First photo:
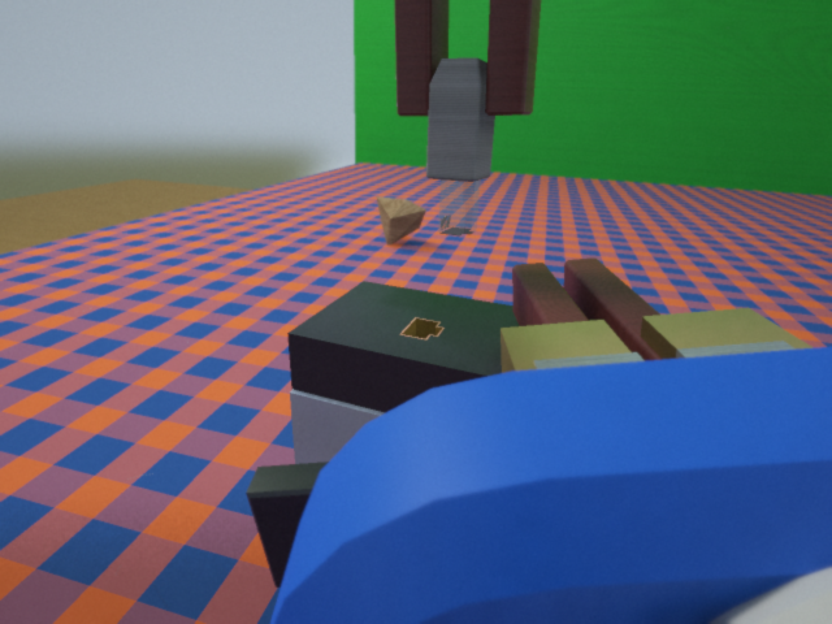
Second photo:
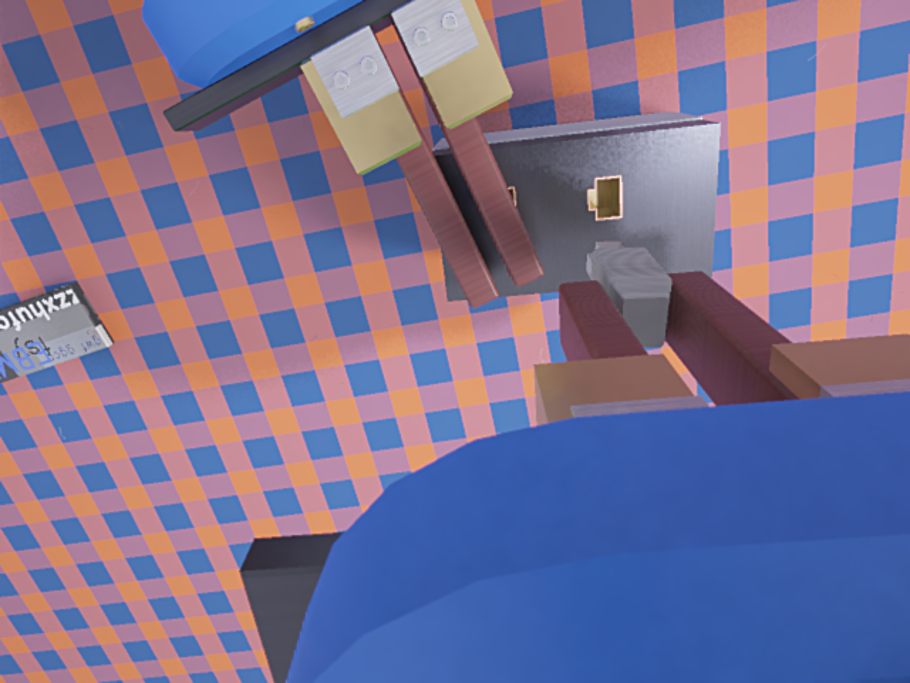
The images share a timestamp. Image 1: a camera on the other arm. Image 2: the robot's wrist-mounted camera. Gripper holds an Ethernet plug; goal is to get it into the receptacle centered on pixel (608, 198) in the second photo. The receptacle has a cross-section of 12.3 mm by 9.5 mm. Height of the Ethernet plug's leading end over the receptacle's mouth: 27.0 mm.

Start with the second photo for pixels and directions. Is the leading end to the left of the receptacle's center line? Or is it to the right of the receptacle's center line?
Left
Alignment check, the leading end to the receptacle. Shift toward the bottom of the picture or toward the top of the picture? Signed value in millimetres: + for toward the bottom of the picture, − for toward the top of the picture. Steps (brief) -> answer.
Leading end at [606, 261], receptacle at [608, 198]
Gap along the axis ≈ 27.0 mm
Pushed straight in, it lands at [592, 237]
Its miss has a component of 39.8 px toward the bottom of the picture
Scale that way ≈ 3.13 px/mm
Offset = 39.8 / 3.13 = 12.7 mm
=> -12.7
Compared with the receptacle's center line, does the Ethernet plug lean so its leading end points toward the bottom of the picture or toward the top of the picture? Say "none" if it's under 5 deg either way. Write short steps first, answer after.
Leading end at [606, 261]
30 mm back along its center line: [629, 299]
If it were straight, that would be at [627, 296]
The difference has a component of 3.6 px toward the bottom of the picture
At about 3.98 px/mm, that's 3.6 / 3.98 = 0.9 mm
Its back end leans asin(0.9 / 30) = 2° that way, so its leading end points toward the top of the picture
=> none
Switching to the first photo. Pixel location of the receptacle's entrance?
[420, 328]
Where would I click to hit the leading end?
[455, 231]
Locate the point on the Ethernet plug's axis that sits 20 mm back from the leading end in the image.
[460, 159]
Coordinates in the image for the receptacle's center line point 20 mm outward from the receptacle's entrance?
[423, 263]
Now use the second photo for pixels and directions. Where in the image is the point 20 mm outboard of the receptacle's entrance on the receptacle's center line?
[620, 211]
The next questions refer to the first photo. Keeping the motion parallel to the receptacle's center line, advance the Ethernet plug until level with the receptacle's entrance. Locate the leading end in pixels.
[449, 316]
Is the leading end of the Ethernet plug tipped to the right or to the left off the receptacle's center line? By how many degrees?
1 deg right
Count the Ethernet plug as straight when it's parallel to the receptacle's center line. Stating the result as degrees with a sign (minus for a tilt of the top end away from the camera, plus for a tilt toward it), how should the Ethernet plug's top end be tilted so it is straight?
+2°
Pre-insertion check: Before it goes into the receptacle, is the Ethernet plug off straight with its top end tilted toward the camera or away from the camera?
Its top end is tilted 2° away from the camera.
